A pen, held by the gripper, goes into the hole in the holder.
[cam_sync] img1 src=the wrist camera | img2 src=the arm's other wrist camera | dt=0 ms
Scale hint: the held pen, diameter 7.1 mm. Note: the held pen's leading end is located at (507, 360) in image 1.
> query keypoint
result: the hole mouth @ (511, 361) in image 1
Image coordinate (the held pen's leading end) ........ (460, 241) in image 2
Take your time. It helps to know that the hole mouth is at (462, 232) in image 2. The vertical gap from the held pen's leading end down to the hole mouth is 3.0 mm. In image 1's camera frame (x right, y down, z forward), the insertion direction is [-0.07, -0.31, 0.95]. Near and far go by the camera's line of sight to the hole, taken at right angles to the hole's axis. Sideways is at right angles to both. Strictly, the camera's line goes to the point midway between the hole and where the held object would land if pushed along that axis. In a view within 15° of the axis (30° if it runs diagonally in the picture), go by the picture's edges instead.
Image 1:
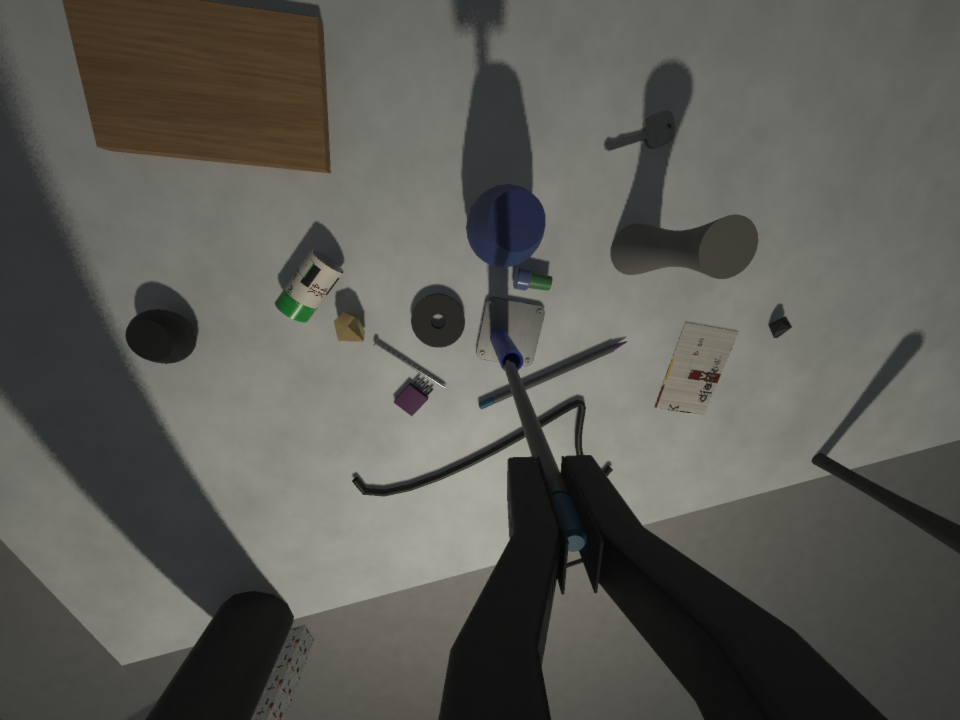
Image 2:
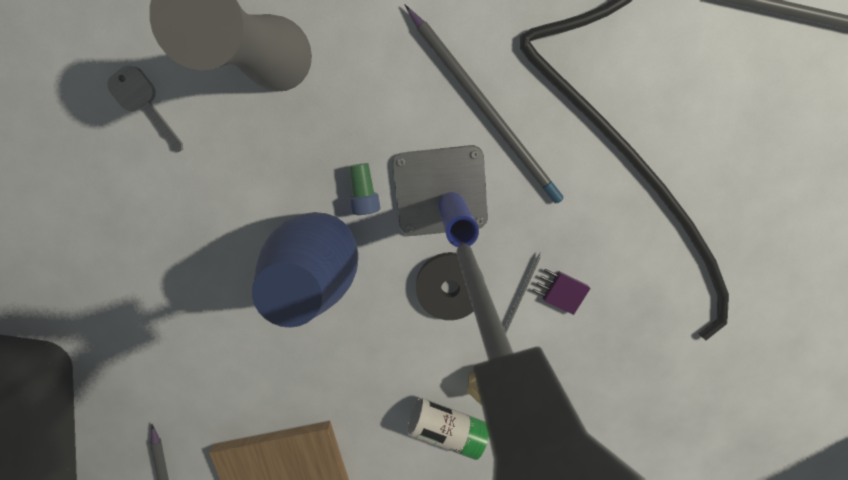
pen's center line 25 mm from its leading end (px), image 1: (512, 372)
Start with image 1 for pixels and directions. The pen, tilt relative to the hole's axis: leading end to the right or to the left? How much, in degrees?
2.0 degrees right
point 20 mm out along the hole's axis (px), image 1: (517, 371)
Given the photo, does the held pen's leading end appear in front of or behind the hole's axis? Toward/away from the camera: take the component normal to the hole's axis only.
in front
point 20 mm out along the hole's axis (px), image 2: (467, 243)
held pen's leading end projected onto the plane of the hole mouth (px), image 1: (506, 358)
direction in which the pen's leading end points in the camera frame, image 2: [-0.03, -0.31, 0.95]
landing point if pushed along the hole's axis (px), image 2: (460, 240)
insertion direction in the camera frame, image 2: [-0.02, -0.27, 0.96]
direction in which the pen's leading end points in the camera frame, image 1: [-0.03, -0.31, 0.95]
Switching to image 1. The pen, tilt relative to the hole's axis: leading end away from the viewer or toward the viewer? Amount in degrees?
1.1 degrees away
